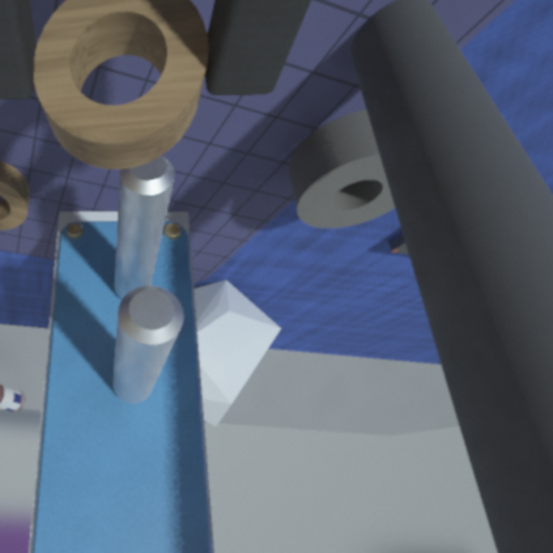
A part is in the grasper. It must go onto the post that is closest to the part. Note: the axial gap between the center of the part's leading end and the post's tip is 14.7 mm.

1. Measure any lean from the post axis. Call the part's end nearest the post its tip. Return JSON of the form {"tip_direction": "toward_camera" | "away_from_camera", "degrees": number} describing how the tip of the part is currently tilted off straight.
{"tip_direction": "away_from_camera", "degrees": 20.5}

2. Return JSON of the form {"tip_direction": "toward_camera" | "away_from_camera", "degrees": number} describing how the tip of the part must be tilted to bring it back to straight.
{"tip_direction": "toward_camera", "degrees": 20.5}

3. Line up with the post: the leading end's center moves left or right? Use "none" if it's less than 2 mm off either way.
right

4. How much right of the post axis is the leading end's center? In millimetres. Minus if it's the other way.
-6.1

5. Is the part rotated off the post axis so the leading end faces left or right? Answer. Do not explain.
right

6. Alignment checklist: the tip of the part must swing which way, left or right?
left

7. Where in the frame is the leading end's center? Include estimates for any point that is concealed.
(121, 96)

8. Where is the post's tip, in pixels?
(147, 166)

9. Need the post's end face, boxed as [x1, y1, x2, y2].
[129, 152, 166, 180]

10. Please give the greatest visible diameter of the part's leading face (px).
158 px

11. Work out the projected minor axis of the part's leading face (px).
140 px

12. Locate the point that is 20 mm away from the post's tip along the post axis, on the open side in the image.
(161, 65)

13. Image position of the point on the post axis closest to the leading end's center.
(156, 98)

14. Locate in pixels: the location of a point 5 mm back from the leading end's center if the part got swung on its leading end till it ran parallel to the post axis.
(122, 66)

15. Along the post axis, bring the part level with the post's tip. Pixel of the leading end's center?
(118, 164)
